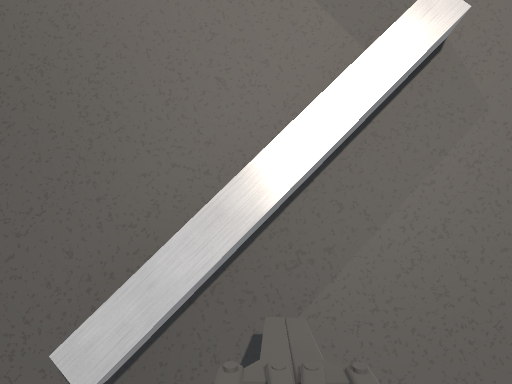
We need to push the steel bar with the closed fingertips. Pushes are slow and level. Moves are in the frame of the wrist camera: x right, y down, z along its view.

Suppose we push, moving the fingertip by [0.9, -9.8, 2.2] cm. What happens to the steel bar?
It slides along with almost no turn.
